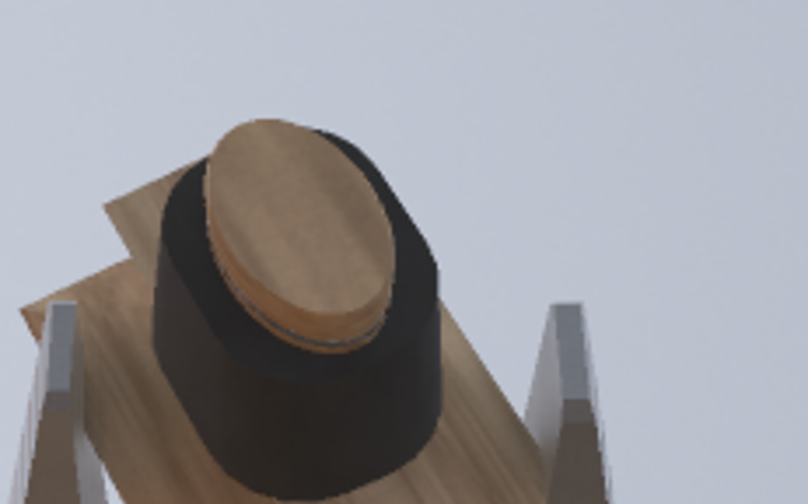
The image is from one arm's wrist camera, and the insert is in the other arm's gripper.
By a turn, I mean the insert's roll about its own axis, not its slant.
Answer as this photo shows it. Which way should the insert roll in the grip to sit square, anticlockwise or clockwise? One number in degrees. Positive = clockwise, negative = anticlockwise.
28
